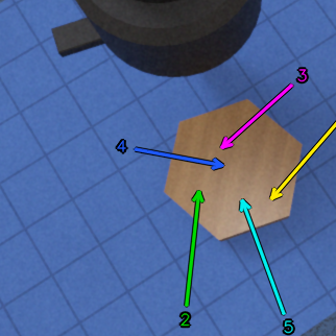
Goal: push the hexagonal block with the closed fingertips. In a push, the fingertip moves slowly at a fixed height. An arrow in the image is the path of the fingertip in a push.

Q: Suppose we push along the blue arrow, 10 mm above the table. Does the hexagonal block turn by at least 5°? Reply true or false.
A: false
